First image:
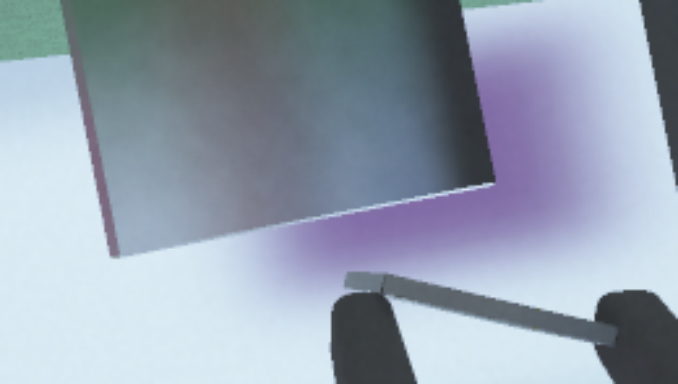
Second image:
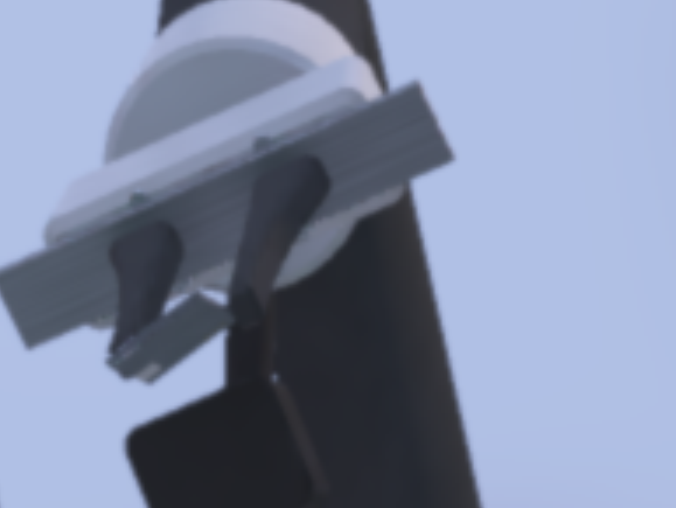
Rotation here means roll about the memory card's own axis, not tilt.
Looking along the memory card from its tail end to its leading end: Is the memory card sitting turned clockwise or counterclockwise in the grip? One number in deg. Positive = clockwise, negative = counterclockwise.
+13

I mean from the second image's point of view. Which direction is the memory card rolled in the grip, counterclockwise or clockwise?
Counterclockwise

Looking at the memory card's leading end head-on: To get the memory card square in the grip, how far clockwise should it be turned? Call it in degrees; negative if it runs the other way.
+13
